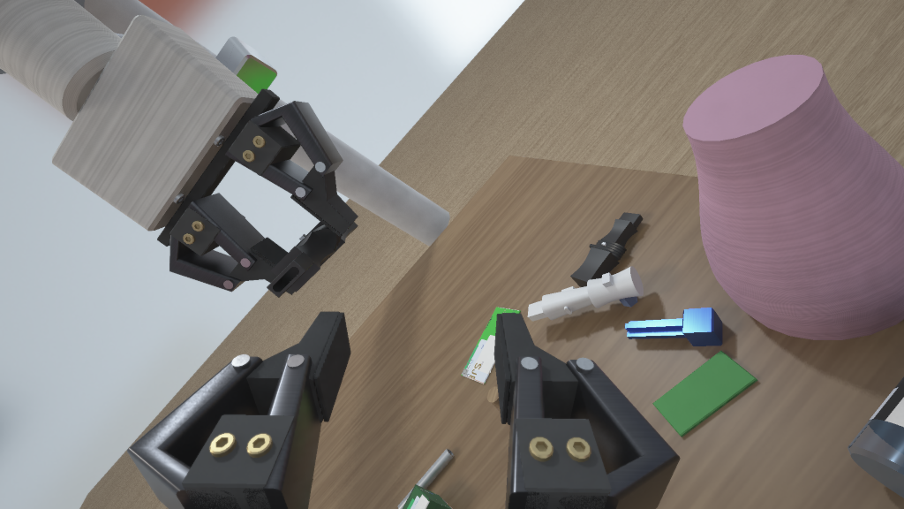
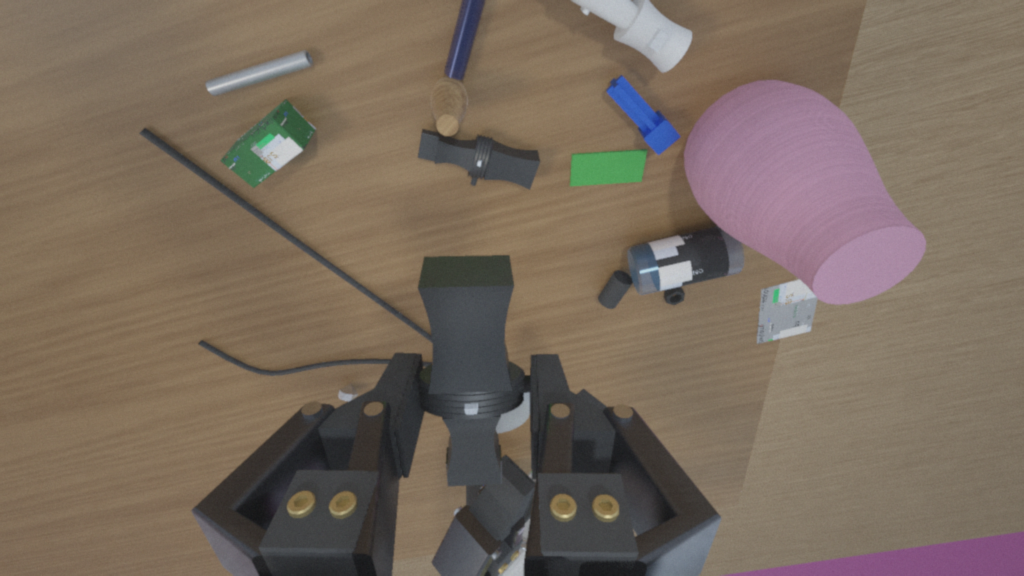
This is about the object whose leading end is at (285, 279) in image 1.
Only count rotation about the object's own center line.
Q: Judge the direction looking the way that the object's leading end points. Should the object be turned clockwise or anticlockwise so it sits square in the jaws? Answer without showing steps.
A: clockwise
